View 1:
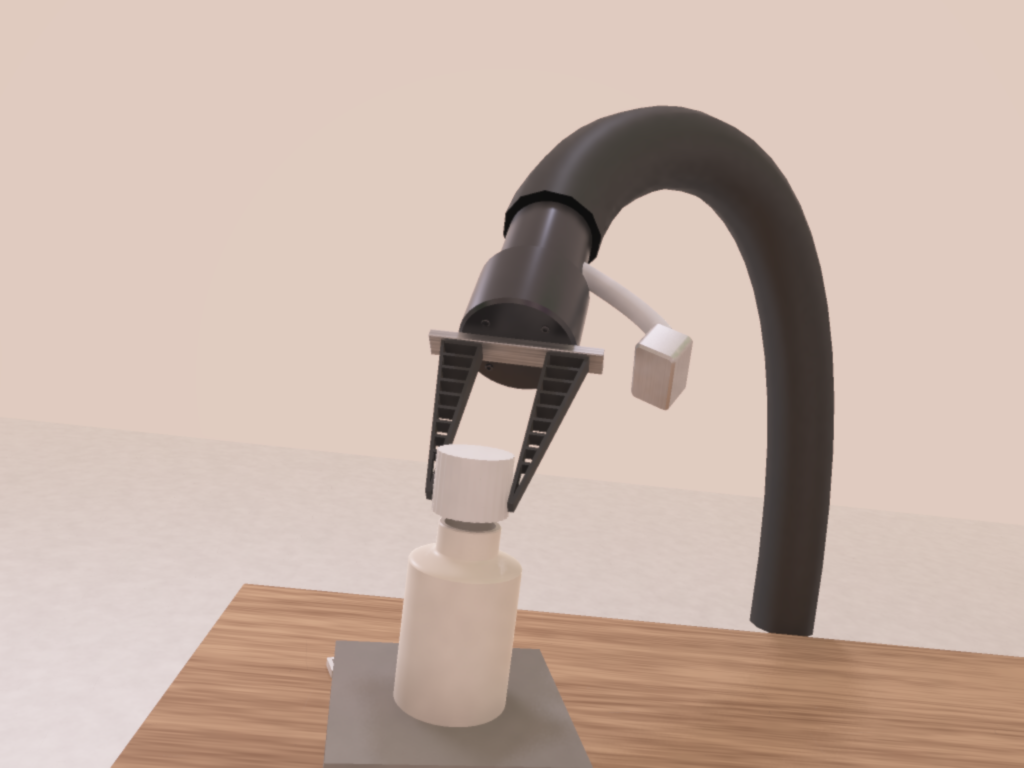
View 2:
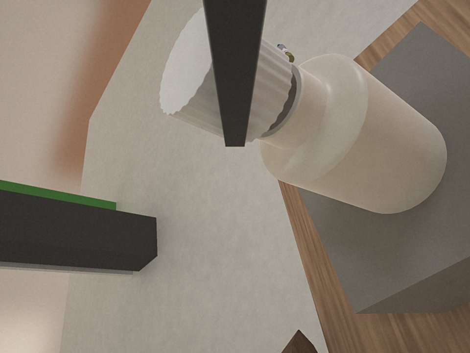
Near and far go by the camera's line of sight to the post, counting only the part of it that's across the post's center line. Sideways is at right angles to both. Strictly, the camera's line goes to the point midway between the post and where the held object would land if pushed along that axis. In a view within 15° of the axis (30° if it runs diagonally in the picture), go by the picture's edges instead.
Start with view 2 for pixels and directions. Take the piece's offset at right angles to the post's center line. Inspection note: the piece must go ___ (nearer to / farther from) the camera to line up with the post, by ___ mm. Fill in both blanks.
Nearer to, 1.9 mm
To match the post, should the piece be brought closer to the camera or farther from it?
Closer
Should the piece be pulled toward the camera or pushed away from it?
pulled
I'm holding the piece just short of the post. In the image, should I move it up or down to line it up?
up
